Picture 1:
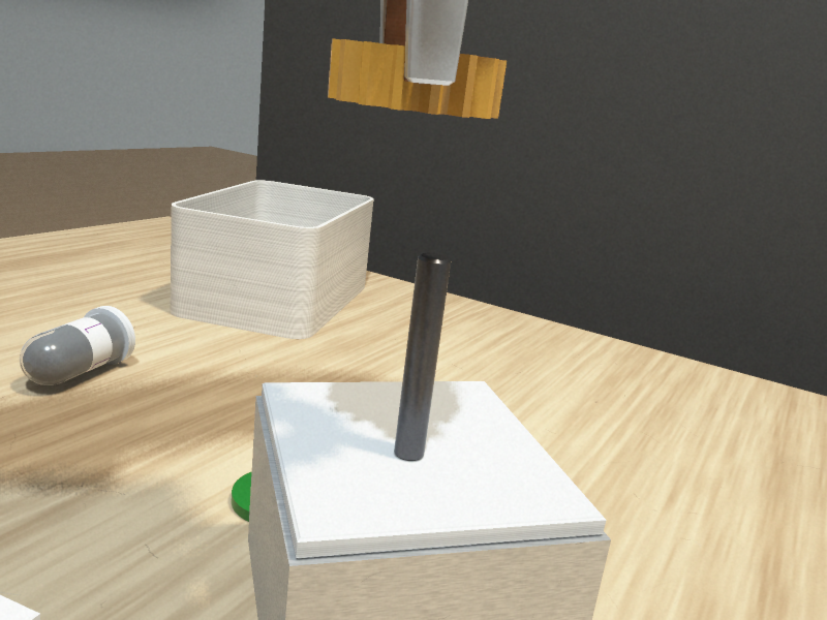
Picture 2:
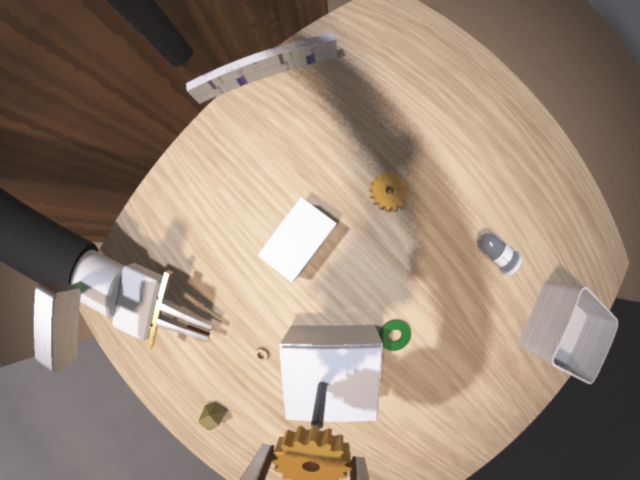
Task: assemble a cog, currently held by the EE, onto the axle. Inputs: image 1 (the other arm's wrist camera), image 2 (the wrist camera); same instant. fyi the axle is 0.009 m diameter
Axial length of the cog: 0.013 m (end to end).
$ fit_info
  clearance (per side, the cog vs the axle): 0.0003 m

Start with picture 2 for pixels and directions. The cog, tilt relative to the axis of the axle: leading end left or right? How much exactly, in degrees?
0°
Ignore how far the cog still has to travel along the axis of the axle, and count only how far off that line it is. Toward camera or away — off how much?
10 mm toward the camera.
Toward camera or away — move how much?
10 mm away from the camera.
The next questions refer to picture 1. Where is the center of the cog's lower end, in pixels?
[413, 107]
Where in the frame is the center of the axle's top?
[434, 256]
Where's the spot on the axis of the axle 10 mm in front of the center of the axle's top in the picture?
[439, 219]
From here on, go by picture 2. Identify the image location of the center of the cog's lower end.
[313, 451]
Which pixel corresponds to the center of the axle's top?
[316, 425]
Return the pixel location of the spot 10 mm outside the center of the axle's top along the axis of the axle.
[315, 434]
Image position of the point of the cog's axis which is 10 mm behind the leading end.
[311, 462]
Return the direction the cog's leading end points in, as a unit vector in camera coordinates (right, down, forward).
[0.08, 0.02, 1.00]
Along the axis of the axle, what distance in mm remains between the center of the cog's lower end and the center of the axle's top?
38 mm
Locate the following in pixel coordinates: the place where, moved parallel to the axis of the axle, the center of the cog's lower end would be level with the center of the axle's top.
[318, 414]
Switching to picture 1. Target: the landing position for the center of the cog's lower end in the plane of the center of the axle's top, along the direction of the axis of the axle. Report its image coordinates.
[396, 253]
